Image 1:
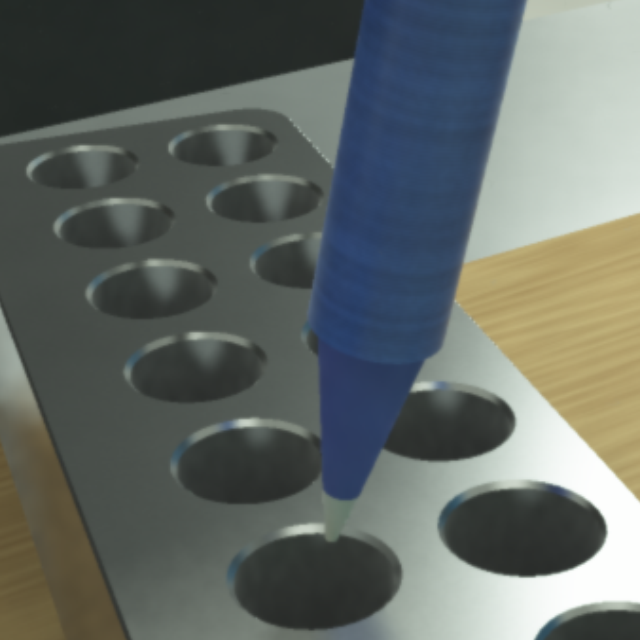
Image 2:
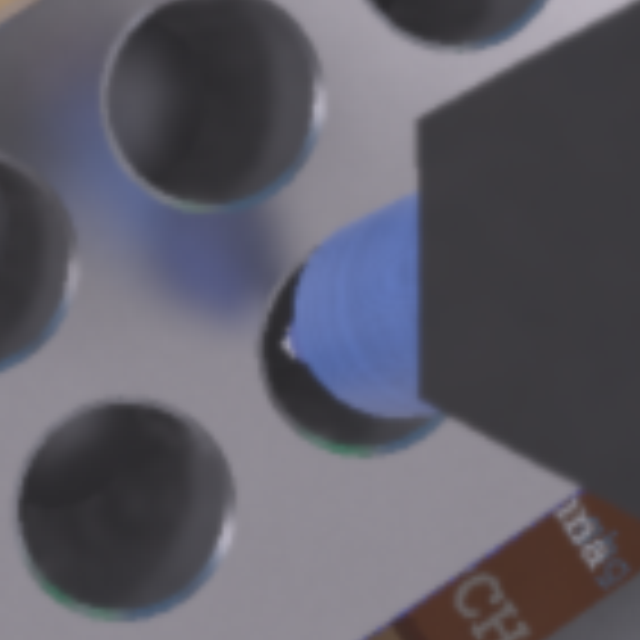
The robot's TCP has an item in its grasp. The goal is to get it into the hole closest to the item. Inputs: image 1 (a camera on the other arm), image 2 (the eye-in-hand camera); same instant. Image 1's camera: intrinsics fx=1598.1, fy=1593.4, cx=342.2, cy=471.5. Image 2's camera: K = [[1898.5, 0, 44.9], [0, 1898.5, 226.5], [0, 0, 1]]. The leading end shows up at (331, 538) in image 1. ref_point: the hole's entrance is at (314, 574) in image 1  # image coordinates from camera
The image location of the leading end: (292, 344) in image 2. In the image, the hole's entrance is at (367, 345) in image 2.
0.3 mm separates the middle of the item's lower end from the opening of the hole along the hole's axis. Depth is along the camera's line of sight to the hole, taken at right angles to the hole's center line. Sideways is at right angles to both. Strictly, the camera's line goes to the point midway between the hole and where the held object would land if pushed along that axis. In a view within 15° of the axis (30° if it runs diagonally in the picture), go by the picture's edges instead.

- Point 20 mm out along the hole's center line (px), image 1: (307, 427)
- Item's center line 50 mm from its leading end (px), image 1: (412, 154)
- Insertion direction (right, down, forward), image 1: [0.03, 0.83, 0.55]
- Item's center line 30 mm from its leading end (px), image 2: (395, 314)
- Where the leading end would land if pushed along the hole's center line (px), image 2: (291, 343)
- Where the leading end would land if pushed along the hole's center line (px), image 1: (331, 540)

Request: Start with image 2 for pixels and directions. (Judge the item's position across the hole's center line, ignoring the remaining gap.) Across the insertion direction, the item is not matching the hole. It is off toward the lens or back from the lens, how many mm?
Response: Toward the lens, 6.5 mm.

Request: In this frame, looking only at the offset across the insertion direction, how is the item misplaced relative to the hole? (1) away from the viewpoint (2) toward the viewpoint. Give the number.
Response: 2

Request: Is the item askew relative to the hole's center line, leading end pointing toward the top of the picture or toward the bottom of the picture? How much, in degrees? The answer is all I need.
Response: Down, 10 deg

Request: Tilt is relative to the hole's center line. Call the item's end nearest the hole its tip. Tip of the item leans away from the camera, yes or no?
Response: Yes

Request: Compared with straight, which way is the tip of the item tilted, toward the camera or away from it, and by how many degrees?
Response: Away from the camera, 5°
